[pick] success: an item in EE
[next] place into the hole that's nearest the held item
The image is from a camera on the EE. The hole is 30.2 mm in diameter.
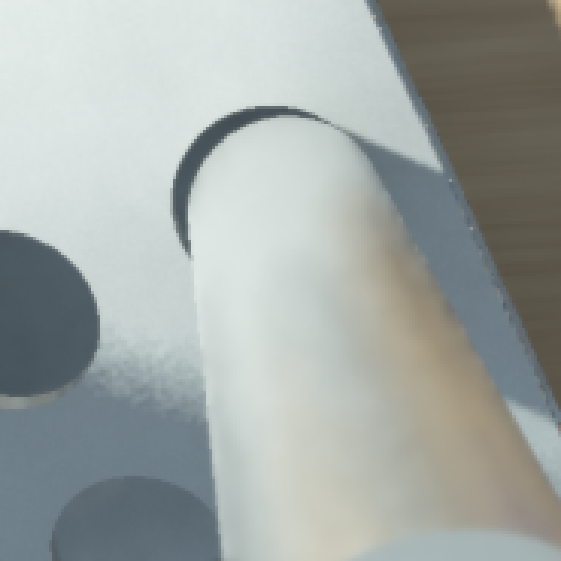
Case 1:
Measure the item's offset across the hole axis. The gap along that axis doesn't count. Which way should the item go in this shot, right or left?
It should go left.

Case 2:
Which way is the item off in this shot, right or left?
It's off to the right.

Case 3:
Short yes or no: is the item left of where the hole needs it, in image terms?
No

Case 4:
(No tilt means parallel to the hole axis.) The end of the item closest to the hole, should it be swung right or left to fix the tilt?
It should be swung right.

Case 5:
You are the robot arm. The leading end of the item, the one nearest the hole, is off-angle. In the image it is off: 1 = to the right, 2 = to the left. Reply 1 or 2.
2
